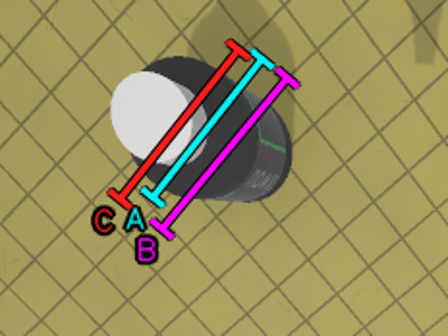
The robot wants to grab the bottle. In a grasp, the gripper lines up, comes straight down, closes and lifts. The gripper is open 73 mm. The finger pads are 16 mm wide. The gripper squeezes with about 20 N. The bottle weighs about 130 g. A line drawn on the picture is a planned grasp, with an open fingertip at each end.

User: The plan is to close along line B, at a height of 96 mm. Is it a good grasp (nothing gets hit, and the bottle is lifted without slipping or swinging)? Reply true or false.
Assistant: false
